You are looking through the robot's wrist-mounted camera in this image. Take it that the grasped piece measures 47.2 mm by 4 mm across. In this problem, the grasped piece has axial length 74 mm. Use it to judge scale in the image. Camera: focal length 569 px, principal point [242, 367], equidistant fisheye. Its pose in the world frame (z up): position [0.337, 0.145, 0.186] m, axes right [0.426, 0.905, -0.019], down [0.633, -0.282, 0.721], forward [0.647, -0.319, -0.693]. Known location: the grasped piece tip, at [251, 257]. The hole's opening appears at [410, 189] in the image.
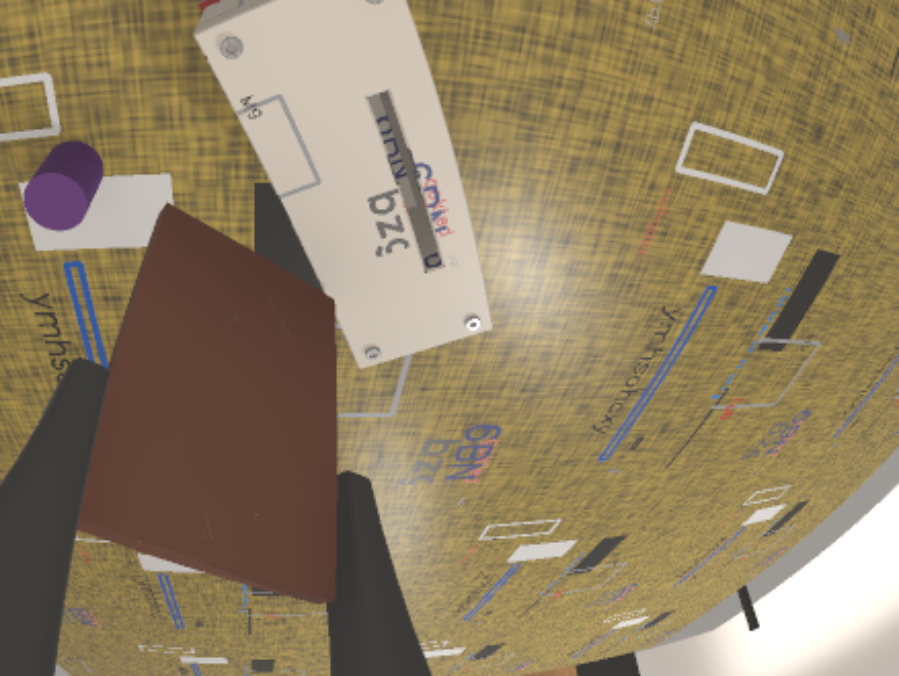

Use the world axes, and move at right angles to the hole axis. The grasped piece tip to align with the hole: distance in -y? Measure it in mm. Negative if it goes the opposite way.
-39.7

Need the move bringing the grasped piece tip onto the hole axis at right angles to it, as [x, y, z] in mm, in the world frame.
[-2.0, 39.7, 0.0]

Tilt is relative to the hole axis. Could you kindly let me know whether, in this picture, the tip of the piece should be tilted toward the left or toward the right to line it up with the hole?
The tip should be tilted toward the left.

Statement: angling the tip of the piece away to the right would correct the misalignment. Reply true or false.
false

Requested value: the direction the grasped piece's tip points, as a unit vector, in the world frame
[-0.03, 0.10, -0.99]

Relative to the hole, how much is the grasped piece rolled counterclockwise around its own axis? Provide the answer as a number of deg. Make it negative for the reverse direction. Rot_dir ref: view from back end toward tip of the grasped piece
+31

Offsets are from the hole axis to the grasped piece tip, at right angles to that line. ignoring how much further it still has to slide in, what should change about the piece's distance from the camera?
make it closer

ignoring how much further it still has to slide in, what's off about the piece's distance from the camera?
it's too far

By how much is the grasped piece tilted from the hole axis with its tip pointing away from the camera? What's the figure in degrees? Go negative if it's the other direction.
-3

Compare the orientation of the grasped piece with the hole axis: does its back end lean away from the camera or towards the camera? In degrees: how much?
away, 3 degrees

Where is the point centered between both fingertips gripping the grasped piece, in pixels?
[225, 439]

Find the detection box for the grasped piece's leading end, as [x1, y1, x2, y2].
[158, 201, 334, 308]

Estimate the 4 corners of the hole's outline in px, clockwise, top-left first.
[367, 98], [388, 91], [442, 266], [426, 271]

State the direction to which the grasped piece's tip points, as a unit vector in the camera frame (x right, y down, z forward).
[0.09, -0.77, 0.64]

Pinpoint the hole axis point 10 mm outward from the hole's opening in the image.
[420, 212]

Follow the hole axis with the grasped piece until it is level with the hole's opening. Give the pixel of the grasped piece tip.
[251, 253]

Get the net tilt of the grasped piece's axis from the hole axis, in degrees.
6 degrees
